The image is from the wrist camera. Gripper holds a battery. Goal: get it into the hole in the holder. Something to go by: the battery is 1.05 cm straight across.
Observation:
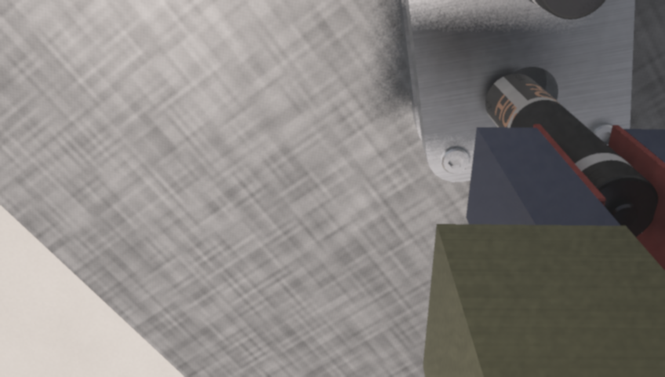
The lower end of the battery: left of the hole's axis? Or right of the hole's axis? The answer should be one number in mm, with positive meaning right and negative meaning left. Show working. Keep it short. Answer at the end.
Tip at (511, 99), hole at (528, 95)
Gap along the axis ≈ 1.5 mm
Pushed straight in, it lands at (509, 97)
Its miss has a component of 18.5 px left
Scale that way ≈ 5.13 px/mm
Offset = 18.5 / 5.13 = 3.6 mm
Answer: -3.6
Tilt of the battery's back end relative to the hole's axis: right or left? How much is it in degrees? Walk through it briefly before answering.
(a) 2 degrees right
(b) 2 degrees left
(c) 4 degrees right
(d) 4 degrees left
Tip at (511, 99)
30 mm back along its center line: (575, 166)
If it were straight, that would be at (563, 162)
The difference has a component of 13.4 px right
At about 6.68 px/mm, that's 13.4 / 6.68 = 2.0 mm
Its back end leans asin(2.0 / 30) = 4° that way, so its tip points left
Answer: c
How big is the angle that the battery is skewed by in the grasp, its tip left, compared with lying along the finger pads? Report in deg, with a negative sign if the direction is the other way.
4
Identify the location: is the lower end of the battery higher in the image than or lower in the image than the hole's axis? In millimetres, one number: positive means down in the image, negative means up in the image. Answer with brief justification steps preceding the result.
Tip at (511, 99), hole at (528, 95)
Gap along the axis ≈ 1.5 mm
Pushed straight in, it lands at (509, 97)
Its miss has a component of 1.3 px down in the image
Scale that way ≈ 4.99 px/mm
Offset = 1.3 / 4.99 = 0.3 mm
Answer: 0.3
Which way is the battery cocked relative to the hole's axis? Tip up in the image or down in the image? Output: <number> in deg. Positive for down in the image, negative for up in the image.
-1
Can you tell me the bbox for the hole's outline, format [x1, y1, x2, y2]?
[498, 66, 558, 123]
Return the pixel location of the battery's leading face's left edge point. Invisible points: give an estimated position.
(486, 100)
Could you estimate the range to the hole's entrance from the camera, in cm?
12.8 cm
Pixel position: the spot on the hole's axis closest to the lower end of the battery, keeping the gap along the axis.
(530, 98)
